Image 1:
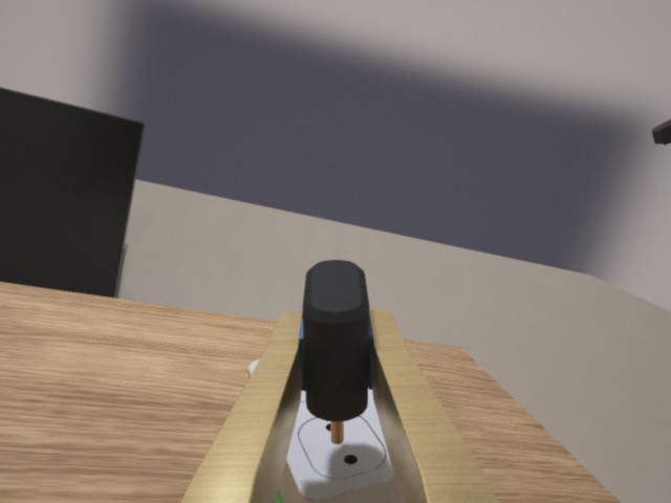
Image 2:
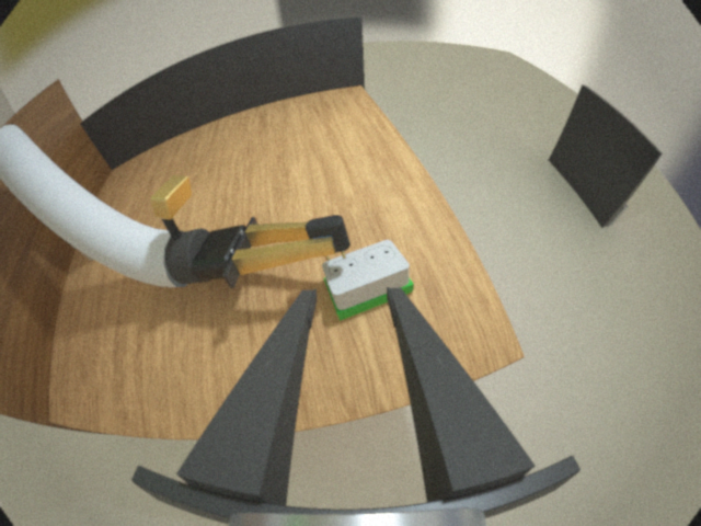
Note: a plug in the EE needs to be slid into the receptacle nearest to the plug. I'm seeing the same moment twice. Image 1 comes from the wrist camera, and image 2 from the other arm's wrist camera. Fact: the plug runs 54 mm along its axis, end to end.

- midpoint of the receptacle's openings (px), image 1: (340, 442)
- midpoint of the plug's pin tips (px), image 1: (337, 421)
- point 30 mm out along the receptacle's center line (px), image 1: (340, 372)
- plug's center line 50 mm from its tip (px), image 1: (335, 295)
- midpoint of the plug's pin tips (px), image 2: (336, 258)
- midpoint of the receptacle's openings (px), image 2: (343, 267)
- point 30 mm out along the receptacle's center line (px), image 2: (338, 248)
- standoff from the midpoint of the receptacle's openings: 14 mm
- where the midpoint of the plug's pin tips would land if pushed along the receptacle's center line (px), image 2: (338, 267)
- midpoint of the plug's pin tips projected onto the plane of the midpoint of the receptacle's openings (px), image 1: (337, 453)

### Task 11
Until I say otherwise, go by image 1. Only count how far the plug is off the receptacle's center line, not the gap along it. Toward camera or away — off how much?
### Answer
6 mm toward the camera.

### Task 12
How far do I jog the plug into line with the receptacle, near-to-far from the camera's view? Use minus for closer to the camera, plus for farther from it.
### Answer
+6 mm

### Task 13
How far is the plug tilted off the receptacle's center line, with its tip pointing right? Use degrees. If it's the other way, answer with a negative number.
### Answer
-0.2

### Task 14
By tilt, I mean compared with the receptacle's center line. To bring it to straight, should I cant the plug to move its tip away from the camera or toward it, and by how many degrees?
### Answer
Tip toward the camera, 3.3°

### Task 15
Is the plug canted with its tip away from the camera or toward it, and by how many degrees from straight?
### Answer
Tip away from the camera, 3.3°

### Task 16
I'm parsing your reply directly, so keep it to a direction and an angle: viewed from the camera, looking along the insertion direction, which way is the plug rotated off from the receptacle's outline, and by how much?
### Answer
clockwise 20.7°

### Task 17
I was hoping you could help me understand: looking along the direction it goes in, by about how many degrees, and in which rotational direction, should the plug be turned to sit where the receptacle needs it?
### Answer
20.7° counterclockwise

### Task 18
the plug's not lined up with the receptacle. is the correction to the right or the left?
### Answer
to the right

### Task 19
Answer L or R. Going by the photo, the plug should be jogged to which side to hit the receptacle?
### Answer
R

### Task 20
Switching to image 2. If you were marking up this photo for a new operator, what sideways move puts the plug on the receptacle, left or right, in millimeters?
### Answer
Right, 5 mm

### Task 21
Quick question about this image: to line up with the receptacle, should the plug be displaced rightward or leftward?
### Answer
It should be displaced rightward.
